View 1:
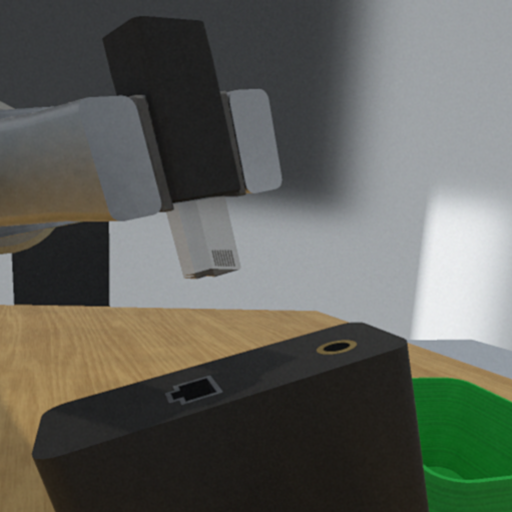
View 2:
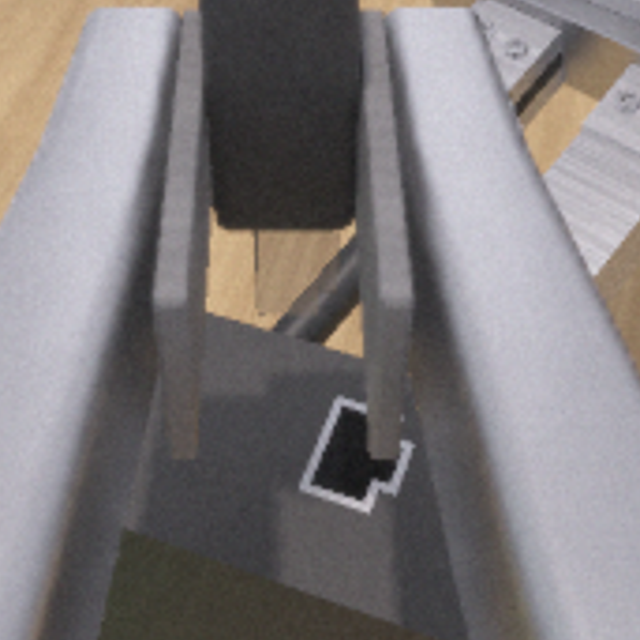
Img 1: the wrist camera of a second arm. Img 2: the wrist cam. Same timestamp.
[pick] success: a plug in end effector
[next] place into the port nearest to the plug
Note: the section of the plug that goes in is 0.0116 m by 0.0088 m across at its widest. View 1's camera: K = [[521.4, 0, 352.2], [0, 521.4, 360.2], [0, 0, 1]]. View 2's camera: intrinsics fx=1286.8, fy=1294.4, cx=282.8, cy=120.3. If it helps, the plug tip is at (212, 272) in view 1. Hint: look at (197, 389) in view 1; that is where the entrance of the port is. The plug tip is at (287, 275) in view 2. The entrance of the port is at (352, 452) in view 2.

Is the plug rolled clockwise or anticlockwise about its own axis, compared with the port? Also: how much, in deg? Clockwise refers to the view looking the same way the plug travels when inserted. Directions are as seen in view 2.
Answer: Anticlockwise, 21°
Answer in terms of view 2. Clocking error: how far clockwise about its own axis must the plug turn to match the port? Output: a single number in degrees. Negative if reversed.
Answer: 21
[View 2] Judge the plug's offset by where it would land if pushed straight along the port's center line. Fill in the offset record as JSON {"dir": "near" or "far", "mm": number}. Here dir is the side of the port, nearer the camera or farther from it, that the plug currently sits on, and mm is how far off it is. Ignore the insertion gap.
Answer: {"dir": "far", "mm": 6.8}
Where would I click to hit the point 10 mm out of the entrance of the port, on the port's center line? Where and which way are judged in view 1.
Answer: (185, 348)
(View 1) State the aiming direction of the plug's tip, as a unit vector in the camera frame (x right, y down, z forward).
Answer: [0.15, 0.92, 0.35]
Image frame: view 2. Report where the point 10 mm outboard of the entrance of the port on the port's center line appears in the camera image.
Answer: (353, 404)
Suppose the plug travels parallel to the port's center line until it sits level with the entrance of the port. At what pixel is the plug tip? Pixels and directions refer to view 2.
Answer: (293, 405)
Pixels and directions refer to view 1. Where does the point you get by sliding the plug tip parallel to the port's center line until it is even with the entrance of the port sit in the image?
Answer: (240, 381)
